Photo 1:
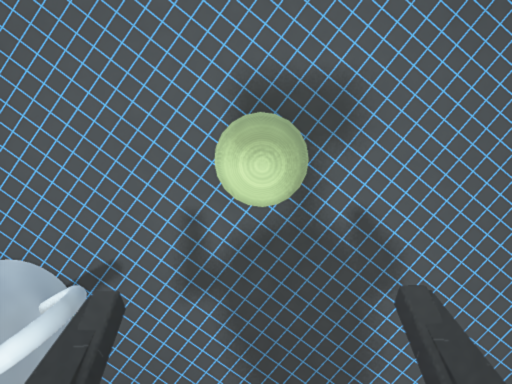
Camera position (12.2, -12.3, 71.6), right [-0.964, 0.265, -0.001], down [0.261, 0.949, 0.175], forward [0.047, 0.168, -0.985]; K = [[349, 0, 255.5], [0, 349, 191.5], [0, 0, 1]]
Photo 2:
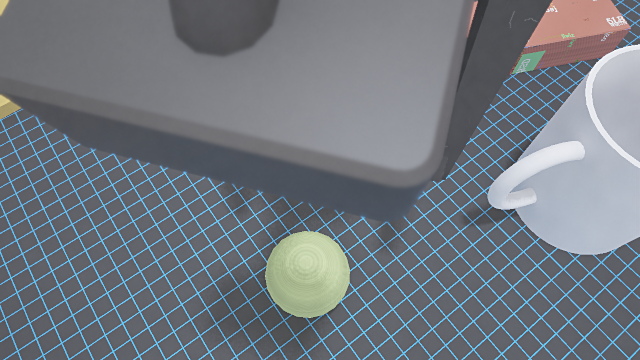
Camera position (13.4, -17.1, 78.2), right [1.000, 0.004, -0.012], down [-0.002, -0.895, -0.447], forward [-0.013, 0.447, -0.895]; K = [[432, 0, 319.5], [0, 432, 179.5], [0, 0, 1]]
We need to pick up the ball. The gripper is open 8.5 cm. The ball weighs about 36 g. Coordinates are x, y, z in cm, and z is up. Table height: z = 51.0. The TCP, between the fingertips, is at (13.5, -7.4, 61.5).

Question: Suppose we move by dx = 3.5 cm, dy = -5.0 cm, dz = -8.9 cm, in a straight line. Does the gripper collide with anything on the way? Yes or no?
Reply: Yes

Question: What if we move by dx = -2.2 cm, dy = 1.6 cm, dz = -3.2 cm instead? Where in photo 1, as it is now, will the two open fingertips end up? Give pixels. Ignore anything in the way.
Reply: (215, 284) and (424, 280)
